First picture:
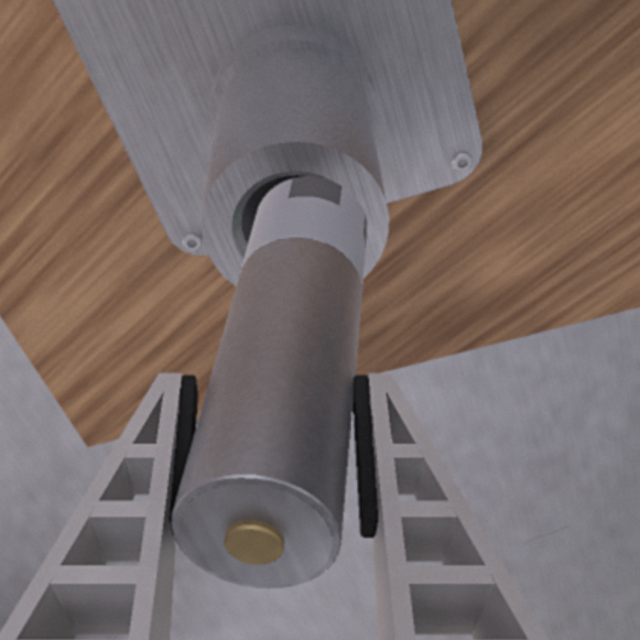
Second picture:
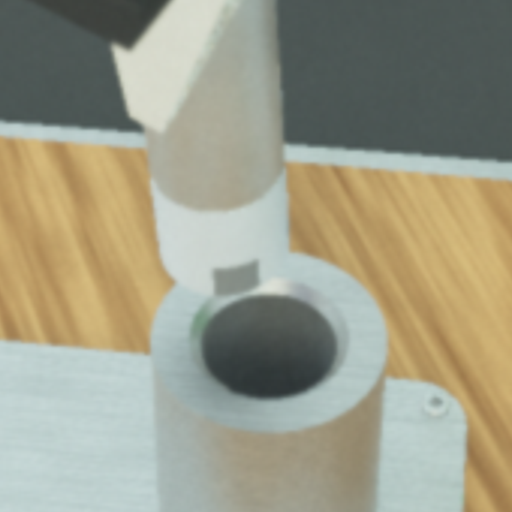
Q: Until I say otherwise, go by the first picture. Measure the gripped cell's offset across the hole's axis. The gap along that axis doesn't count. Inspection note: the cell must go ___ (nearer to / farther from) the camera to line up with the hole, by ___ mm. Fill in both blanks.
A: Farther from, 8.0 mm

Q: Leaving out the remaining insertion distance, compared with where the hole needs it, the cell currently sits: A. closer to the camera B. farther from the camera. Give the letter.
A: A

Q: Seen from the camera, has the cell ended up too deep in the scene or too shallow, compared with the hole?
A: Too shallow

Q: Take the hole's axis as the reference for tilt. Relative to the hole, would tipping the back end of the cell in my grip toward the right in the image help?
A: Yes

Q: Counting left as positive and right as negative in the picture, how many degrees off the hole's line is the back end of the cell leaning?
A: 7°

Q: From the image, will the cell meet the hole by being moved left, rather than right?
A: Yes
